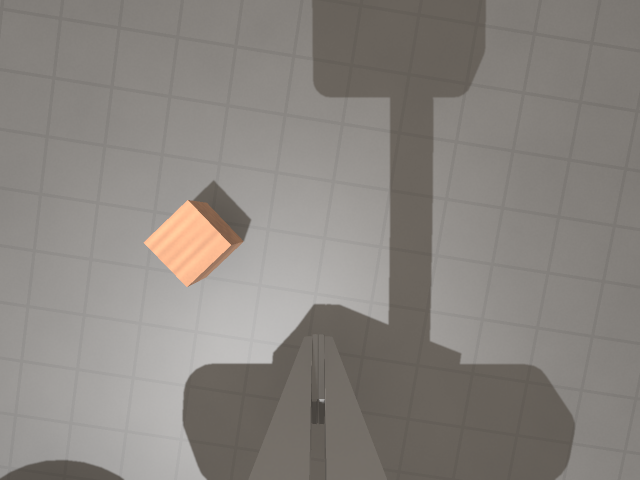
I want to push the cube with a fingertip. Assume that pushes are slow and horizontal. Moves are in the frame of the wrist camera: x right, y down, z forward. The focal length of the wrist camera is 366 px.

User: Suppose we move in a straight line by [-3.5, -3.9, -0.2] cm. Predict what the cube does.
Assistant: It slides, and turns counterclockwise by about 35° (seen from above).

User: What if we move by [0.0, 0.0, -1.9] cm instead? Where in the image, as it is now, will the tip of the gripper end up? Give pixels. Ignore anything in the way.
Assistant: [318, 364]
